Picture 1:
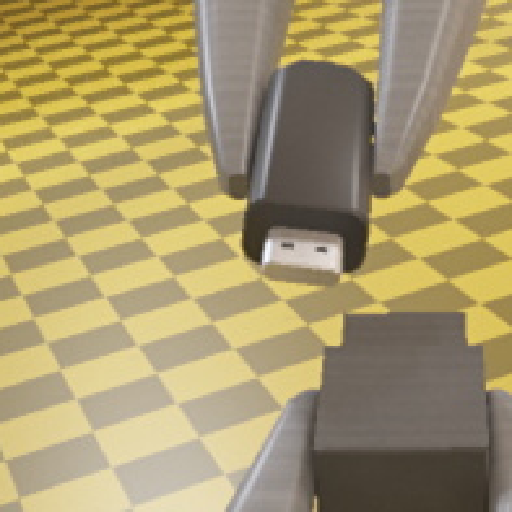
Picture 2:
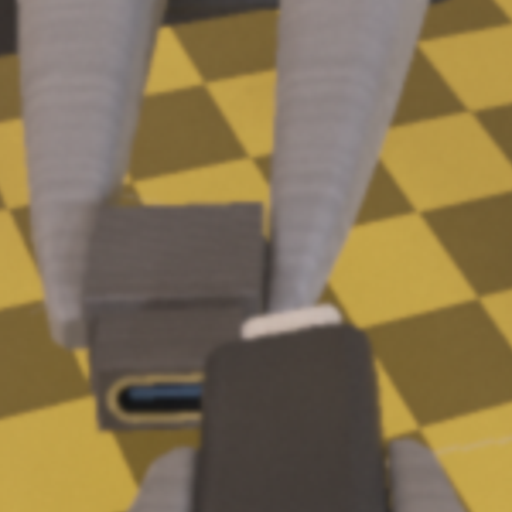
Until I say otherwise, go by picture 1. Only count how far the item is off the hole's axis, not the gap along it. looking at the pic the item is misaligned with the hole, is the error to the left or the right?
to the left
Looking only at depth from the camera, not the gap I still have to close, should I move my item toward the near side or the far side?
Toward the far side.
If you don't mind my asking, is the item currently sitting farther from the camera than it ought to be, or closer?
closer
